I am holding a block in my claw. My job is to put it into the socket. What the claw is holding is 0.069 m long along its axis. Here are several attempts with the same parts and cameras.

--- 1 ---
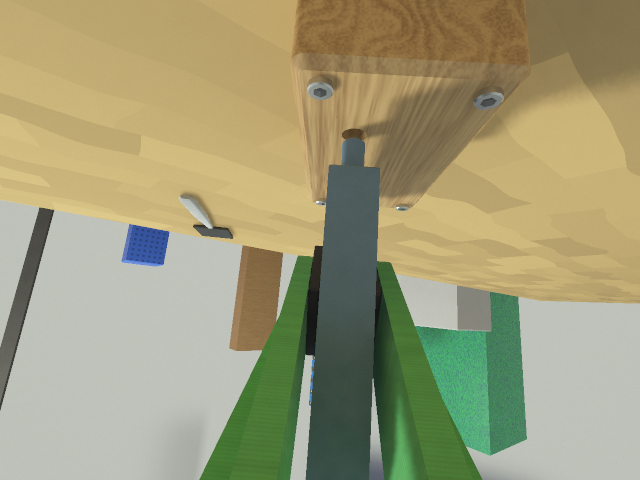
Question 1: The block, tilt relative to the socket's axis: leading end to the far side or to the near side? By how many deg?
0.0°

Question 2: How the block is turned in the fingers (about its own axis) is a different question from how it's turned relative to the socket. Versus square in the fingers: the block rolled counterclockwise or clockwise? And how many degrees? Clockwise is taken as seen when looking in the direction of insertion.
0.0°

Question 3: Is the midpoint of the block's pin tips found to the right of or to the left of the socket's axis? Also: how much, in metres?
0.0000 m

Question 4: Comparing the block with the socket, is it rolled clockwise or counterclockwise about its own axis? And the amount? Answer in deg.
0.0°
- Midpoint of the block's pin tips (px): (347,176)
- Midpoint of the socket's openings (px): (347,171)
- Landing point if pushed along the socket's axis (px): (347,171)
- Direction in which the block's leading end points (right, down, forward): [0.07, -0.97, 0.22]
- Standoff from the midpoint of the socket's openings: 0.0017 m

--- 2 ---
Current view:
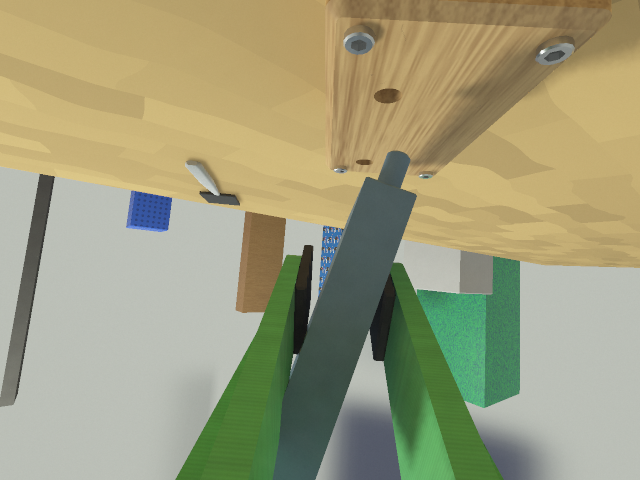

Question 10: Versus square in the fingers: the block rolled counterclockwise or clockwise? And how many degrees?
Counterclockwise, 0.1°

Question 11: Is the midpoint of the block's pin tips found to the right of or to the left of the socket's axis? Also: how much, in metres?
Right, 0.0033 m

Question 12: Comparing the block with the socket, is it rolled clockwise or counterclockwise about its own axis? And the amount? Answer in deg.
0.0°
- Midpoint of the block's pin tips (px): (383,180)
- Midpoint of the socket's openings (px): (373,136)
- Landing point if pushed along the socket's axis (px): (385,144)
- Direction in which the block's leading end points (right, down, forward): [0.36, -0.93, 0.09]
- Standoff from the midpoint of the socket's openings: 0.0104 m

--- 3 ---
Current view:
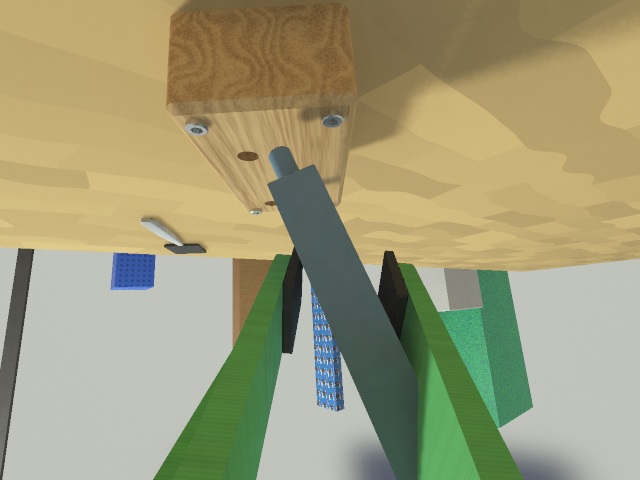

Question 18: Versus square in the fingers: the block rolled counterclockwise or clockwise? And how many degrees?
Clockwise, 0.2°

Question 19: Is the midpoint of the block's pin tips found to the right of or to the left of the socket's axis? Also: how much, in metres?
Right, 0.0078 m

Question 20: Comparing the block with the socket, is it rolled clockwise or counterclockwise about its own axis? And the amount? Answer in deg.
0.0°
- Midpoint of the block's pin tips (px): (287,184)
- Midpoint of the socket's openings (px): (262,184)
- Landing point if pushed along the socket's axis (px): (286,165)
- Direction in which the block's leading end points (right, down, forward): [-0.41, -0.89, 0.20]
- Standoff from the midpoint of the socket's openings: 0.0057 m

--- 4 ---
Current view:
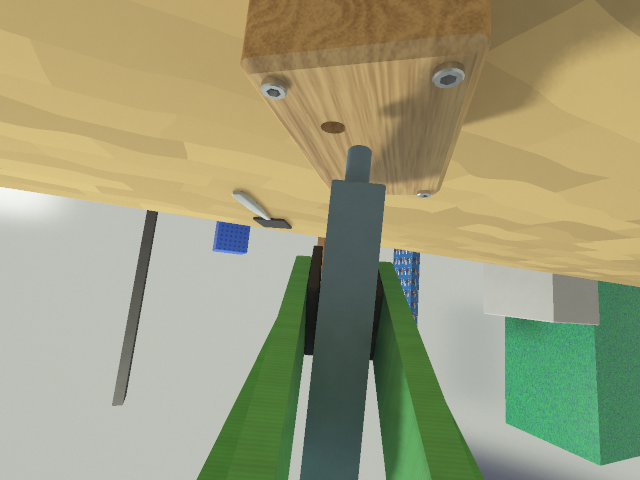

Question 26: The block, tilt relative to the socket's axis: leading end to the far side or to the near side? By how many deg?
Near side, 5.1°

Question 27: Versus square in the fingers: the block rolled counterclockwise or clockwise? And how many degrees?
Counterclockwise, 0.2°

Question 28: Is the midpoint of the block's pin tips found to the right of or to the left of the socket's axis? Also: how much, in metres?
Right, 0.0016 m

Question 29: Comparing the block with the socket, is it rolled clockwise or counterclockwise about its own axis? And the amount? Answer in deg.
Clockwise, 13.5°
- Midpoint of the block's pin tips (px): (352,173)
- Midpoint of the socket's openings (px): (348,162)
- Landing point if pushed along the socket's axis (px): (353,159)
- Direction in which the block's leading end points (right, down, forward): [0.11, -0.99, 0.07]
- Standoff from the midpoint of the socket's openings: 0.0040 m

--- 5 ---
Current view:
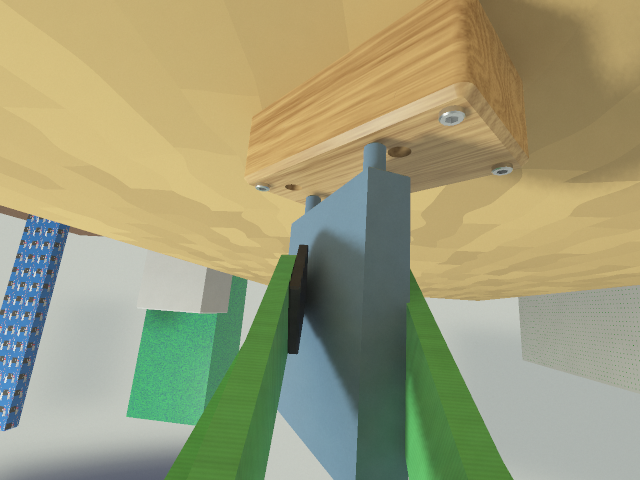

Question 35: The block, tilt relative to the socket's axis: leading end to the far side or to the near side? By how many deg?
0.0°

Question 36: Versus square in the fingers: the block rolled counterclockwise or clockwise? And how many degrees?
Clockwise, 22.4°

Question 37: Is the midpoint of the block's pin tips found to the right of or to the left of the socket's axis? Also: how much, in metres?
0.0000 m

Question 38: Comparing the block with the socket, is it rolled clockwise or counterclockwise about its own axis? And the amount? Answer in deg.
Counterclockwise, 22.9°
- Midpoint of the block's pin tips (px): (338,176)
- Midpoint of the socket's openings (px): (338,172)
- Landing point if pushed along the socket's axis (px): (338,172)
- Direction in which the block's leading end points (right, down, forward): [0.07, -0.97, 0.23]
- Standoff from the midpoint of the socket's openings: 0.0013 m

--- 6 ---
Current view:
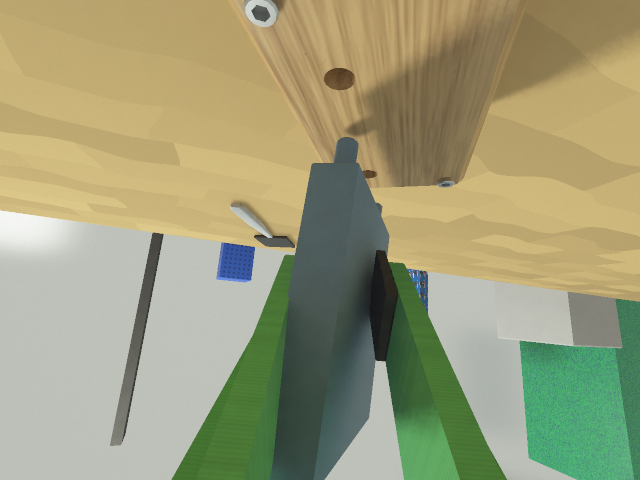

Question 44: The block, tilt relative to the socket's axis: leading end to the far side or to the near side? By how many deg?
Far side, 0.6°

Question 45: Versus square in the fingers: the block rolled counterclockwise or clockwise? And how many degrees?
Counterclockwise, 17.9°

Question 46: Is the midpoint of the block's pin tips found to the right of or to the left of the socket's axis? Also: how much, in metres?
Right, 0.0023 m

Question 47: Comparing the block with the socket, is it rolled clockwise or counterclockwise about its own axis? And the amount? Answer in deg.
Counterclockwise, 3.0°
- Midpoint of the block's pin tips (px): (364,179)
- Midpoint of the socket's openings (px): (357,138)
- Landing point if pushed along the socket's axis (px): (364,171)
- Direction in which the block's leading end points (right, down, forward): [0.16, -0.96, 0.24]
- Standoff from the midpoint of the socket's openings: 0.0024 m

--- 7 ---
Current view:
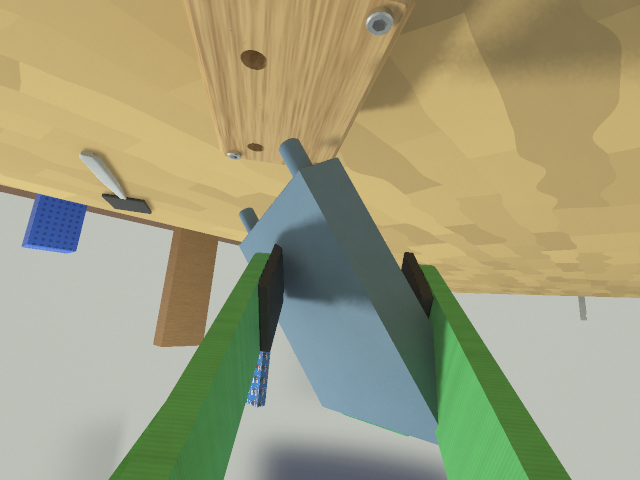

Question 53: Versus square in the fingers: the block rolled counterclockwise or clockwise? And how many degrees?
Clockwise, 30.9°

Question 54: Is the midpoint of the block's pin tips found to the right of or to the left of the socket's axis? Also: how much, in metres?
Right, 0.0043 m

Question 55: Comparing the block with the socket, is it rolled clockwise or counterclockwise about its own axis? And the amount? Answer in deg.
Clockwise, 17.3°
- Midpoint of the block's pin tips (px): (262,183)
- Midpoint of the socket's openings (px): (255,113)
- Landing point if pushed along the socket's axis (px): (269,123)
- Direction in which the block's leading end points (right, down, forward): [-0.48, -0.88, 0.08]
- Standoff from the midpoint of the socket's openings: 0.0185 m

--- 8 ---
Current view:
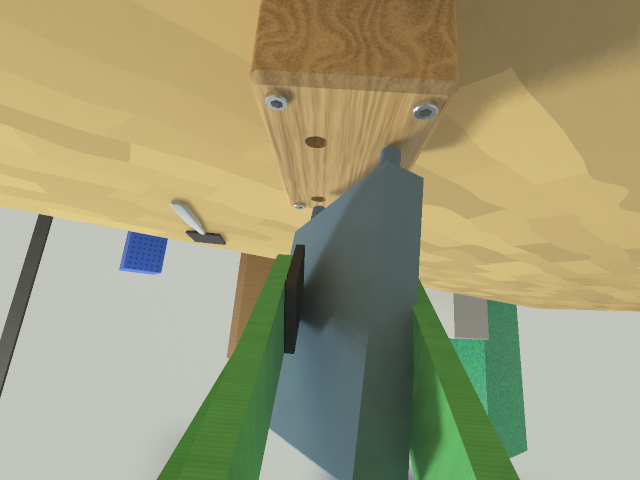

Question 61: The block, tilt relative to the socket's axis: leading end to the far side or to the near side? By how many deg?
Far side, 8.9°

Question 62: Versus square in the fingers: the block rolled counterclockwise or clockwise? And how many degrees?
Clockwise, 26.2°

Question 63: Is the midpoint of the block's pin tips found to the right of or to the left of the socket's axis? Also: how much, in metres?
Right, 0.0100 m

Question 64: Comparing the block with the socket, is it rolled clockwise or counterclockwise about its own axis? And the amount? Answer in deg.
Clockwise, 25.8°
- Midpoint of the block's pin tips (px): (349,184)
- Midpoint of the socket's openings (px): (317,176)
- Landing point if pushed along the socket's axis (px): (349,176)
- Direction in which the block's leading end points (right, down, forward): [0.17, -0.90, 0.39]
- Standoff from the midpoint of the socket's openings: 0.0028 m
